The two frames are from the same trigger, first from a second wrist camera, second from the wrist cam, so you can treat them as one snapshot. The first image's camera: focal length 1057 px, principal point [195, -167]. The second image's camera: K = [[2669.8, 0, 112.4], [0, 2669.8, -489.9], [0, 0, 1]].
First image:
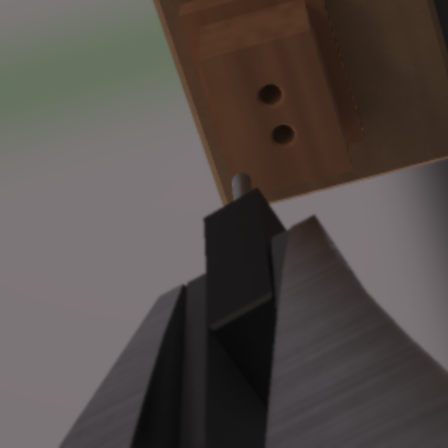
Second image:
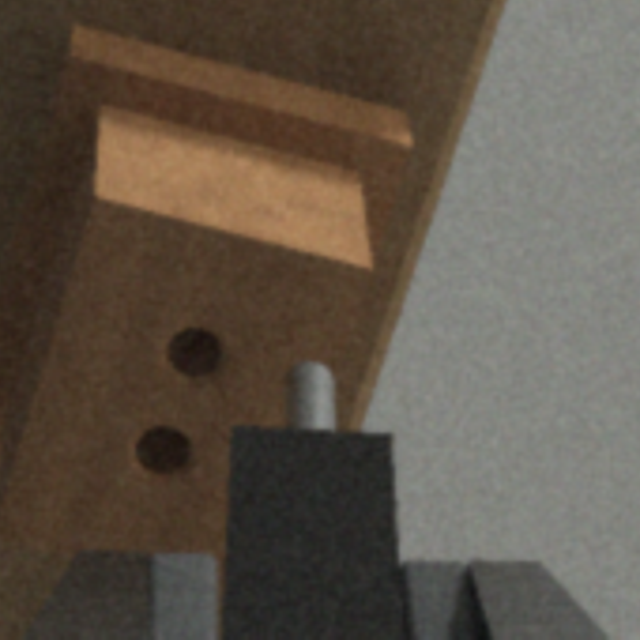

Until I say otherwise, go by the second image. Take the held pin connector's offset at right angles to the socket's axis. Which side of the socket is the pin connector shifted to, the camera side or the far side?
The camera side, 3.0 mm.
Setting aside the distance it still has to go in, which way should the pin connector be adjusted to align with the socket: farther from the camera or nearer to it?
Farther
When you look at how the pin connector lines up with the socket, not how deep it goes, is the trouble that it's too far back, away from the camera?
No
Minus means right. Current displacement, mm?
-5.4 mm
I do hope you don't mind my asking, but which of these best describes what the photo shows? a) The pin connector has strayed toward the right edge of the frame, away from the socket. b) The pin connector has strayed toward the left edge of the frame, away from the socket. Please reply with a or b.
a
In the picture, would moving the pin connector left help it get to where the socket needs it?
Yes
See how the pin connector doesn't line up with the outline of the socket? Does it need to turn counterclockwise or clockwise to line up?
clockwise
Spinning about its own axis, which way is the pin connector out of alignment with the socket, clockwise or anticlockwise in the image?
It's out anticlockwise.
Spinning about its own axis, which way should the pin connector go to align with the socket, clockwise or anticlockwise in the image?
It should go clockwise.
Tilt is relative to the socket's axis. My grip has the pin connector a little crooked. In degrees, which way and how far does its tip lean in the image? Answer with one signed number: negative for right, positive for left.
-3°
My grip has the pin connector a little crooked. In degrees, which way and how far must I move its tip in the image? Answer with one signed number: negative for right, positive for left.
3°
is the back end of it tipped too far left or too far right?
left
